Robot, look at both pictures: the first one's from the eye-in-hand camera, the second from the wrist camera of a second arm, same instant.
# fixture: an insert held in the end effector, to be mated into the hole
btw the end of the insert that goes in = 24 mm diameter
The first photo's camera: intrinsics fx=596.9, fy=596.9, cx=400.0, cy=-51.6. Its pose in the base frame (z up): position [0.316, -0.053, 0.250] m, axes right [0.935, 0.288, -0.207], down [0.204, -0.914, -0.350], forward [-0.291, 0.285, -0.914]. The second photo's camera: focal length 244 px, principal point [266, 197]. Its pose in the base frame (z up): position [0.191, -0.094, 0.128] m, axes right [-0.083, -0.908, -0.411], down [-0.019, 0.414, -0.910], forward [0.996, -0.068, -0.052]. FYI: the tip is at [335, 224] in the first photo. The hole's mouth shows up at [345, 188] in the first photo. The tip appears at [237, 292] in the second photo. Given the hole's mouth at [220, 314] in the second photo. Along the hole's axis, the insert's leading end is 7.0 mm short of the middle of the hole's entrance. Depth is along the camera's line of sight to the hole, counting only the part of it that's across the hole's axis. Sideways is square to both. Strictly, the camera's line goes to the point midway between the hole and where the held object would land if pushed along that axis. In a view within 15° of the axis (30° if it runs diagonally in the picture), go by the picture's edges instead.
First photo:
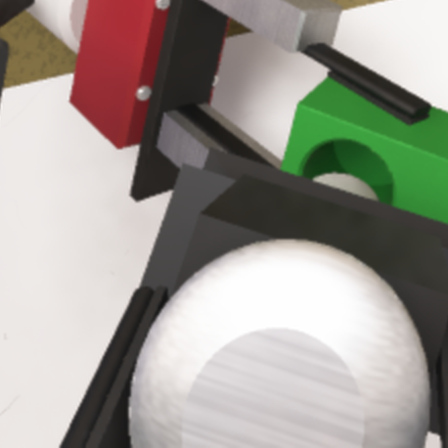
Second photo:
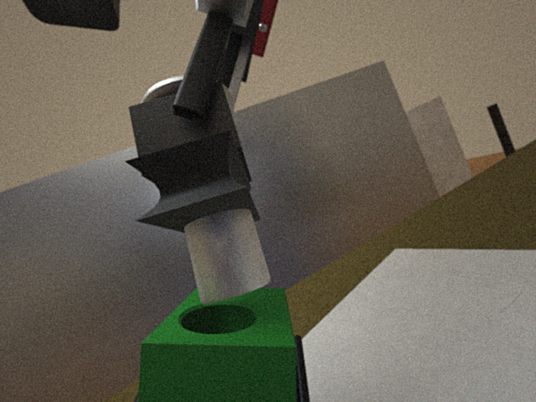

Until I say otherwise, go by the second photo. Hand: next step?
Swing the insert's rear end 16.5 deg right and 12.2 deg to the near side, pivoting on its tip. Shift the insert 5 mm left. Then push it straight in.
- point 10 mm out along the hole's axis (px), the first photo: [331, 209]
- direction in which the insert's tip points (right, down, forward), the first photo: [-0.01, 0.16, 0.99]
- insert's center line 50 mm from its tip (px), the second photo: [202, 159]
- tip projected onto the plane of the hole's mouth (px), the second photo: [236, 313]
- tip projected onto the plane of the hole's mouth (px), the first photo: [344, 209]
